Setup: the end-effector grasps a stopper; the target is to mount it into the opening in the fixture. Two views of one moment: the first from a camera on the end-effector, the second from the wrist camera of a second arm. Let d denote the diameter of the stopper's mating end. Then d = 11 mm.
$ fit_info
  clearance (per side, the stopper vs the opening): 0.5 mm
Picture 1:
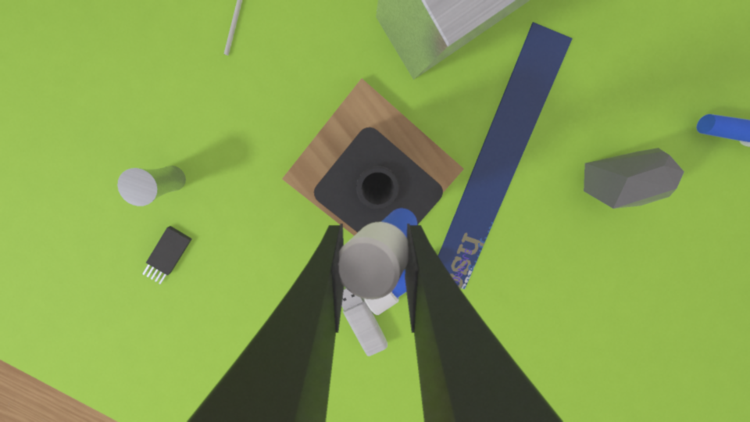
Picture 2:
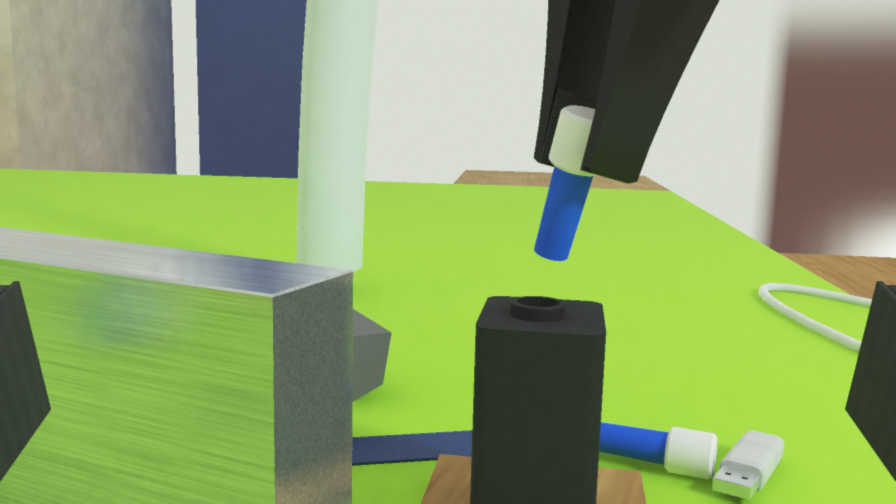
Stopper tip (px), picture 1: (402, 222)
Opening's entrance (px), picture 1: (377, 188)
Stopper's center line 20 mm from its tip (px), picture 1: (388, 240)
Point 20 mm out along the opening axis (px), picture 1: (380, 198)
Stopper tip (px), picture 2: (550, 253)
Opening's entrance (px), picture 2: (538, 301)
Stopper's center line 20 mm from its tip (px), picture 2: (568, 189)
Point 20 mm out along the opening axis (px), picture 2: (541, 230)
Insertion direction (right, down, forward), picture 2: [-0.03, 0.98, 0.17]
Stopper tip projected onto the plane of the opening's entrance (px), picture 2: (549, 292)
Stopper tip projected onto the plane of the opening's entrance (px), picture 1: (398, 215)

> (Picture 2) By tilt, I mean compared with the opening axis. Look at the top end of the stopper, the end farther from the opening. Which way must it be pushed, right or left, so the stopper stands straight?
Left

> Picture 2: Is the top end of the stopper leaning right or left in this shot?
Right.

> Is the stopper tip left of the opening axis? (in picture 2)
No

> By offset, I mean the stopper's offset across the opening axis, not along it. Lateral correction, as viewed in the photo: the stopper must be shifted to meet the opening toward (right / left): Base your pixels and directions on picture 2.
Left

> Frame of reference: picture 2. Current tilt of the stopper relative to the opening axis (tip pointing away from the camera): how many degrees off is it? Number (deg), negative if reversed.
13

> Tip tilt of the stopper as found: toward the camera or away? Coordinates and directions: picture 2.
As found, the tip is tilted 13° away from the camera.

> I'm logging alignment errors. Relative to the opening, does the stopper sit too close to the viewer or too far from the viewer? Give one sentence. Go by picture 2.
It sits too far from the viewer.

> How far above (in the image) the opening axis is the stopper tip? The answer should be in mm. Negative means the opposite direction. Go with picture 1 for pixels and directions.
-10.0

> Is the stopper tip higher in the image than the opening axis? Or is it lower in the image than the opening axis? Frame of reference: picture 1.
Lower
